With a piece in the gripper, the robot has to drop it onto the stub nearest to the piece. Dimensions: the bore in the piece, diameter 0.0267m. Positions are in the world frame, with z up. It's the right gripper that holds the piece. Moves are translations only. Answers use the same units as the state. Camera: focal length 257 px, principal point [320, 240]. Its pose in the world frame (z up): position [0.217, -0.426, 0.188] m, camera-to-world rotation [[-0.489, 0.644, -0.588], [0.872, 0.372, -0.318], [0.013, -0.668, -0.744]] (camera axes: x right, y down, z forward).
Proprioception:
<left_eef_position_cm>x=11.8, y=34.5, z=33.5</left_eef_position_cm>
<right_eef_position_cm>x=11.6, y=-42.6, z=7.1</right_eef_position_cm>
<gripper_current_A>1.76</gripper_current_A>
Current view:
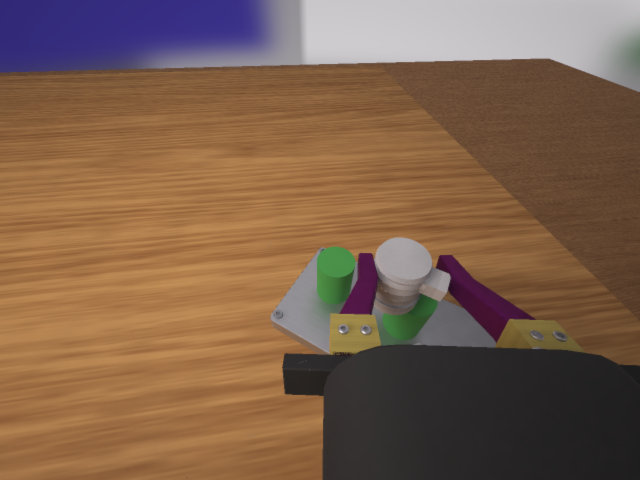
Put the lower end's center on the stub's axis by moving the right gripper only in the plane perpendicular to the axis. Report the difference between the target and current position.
x=-0.4, y=1.4, z=0.0
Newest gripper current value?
1.76 A
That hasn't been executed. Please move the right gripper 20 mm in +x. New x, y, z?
x=13.6, y=-42.6, z=7.1
